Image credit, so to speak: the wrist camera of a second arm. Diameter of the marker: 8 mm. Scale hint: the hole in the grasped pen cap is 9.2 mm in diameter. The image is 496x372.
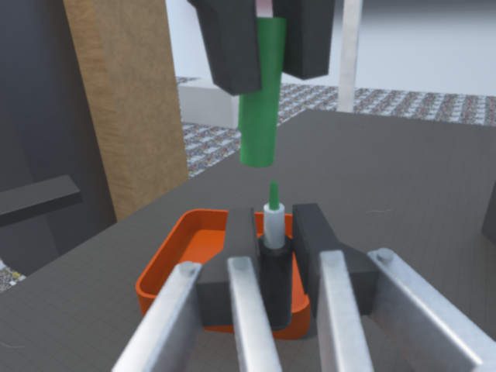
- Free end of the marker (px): (273, 182)
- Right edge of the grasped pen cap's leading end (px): (273, 162)
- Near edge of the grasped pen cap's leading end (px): (256, 167)
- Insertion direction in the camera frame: [0.04, 0.87, 0.49]
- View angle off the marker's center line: 61.3°
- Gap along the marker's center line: 4.4 mm
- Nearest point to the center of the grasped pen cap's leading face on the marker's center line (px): (273, 170)
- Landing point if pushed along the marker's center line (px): (257, 172)
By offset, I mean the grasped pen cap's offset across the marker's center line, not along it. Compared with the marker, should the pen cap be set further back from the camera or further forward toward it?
Further forward
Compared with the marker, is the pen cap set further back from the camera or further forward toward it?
Further back
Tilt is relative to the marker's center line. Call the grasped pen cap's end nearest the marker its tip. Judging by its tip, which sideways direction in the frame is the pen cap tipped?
Left
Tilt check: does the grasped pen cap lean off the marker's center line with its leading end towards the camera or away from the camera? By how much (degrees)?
Towards, 3.2°
